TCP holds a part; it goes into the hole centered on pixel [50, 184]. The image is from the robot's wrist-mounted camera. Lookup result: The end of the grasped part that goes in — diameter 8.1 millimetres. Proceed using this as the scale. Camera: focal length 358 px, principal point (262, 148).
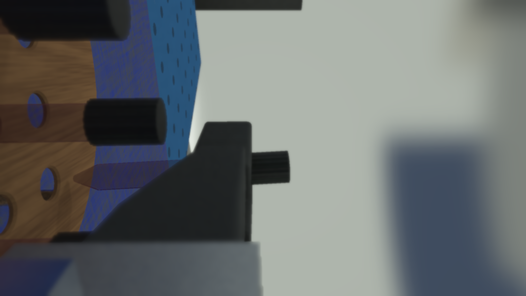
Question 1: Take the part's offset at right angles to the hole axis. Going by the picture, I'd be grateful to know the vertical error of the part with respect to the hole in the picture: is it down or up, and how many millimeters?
Up, 1.5 mm
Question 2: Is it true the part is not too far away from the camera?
No
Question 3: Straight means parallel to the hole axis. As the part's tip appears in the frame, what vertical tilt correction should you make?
Tip tilted up
